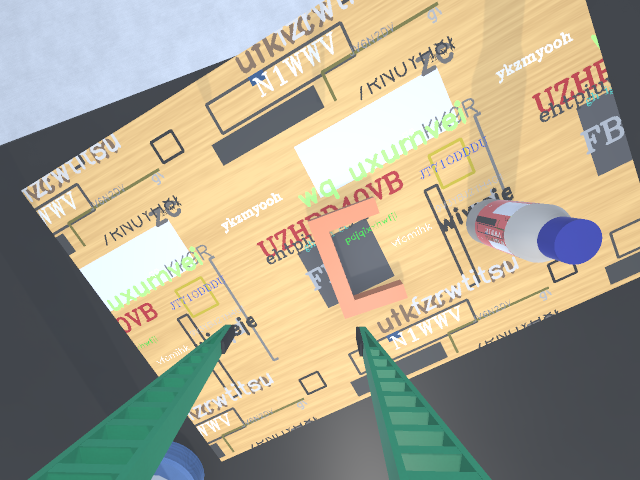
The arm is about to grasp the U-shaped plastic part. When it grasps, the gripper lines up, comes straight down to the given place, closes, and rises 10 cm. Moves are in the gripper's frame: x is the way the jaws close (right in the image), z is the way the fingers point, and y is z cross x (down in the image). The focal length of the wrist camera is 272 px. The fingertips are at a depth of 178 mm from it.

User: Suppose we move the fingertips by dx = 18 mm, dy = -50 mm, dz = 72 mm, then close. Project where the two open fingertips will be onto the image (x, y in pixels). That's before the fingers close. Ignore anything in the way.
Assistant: (278, 235) and (369, 236)

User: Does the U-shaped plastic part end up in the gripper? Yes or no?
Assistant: No

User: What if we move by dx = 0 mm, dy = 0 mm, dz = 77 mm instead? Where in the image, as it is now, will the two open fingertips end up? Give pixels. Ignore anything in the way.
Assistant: (261, 286) and (346, 287)

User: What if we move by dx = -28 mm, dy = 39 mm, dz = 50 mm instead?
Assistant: (224, 340) and (315, 341)

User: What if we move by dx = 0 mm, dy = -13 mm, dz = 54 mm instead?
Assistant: (254, 281) and (348, 282)

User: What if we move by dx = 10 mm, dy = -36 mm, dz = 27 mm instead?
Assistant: (258, 265) and (367, 266)
